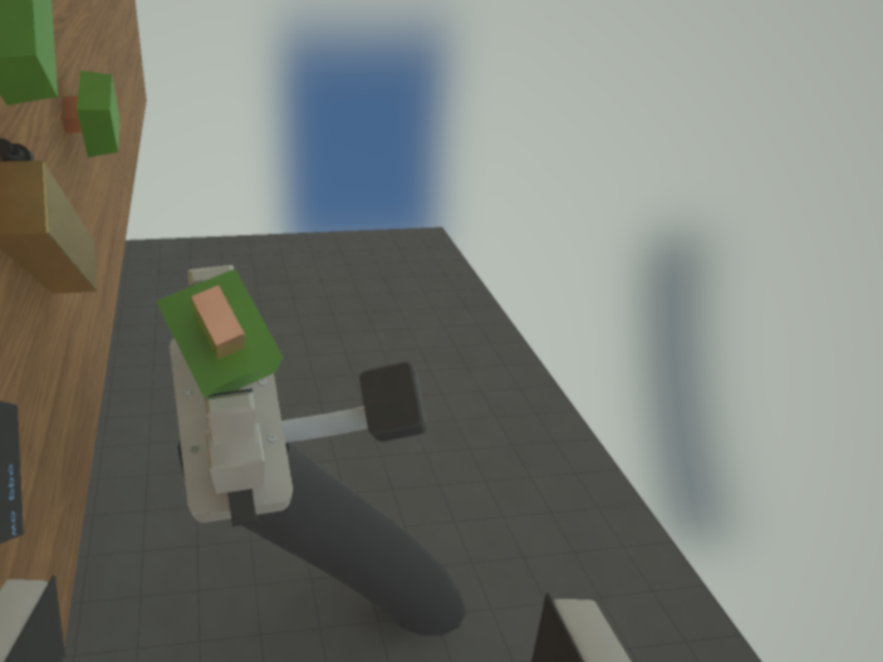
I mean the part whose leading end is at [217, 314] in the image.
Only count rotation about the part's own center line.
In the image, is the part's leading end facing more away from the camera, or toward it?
Toward

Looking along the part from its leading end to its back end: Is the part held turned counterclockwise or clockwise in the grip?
Counterclockwise

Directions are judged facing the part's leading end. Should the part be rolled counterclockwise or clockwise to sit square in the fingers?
Clockwise

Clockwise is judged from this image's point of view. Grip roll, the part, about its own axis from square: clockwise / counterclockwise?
Counterclockwise

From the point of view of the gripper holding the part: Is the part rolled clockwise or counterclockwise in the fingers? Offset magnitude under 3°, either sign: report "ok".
Clockwise
